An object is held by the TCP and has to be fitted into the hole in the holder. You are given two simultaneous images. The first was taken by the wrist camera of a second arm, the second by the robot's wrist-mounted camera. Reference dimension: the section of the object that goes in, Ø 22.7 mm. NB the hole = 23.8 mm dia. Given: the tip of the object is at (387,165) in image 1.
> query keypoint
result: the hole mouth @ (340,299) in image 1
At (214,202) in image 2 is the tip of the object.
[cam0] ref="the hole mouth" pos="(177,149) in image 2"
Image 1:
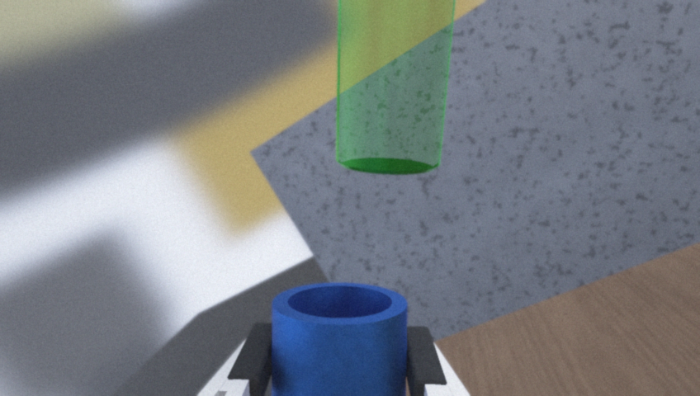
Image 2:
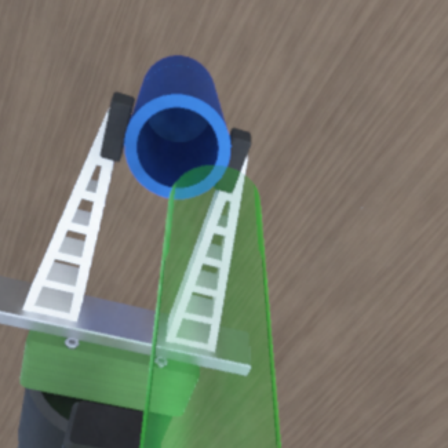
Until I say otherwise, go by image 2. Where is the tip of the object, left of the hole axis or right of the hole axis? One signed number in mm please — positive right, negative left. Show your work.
Tip at (214,202), hole at (177,149)
Gap along the axis ≈ 30.9 mm
Pushed straight in, it lands at (209,165)
Its miss has a component of 30.2 px right
Scale that way ≈ 3.43 px/mm
Offset = 30.2 / 3.43 = 8.8 mm
Answer: +8.8

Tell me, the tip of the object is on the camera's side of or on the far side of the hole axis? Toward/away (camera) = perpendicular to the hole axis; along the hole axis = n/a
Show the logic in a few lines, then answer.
Image 2: tip at (214,202), hole at (177,149)
Image 1: tip at (387,165), hole at (340,299)
Let g be the gap along the axis, d the offset away from image 2's camera, and s the offset to the right in image 2
s ≈ 8.8 mm
In image 2 it looks 12.7 mm out along the axis: 0.27 g + 0.96 d - 0.09 s = 12.7
In image 1 it looks 28.7 mm out along the axis: 0.96 g - 0.28 d + 0.09 s = 28.7
Solving: g = 30.7 mm, d = 5.4 mm
Answer: far side

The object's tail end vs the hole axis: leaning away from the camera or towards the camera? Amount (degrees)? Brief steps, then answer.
If it were straight, the object would be seen about 21° from end-on
It's seen about 35° from end-on
Its tail end leans 35 - 21 = 14° away from the camera, so its tip points towards the camera
Answer: away, 14°
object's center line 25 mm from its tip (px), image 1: (393,43)
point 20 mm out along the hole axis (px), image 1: (341,212)
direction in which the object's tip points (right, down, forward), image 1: [-0.02, 0.96, 0.27]
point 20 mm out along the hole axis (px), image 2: (177,170)
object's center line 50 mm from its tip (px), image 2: (212,356)
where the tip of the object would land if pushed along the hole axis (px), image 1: (385,303)
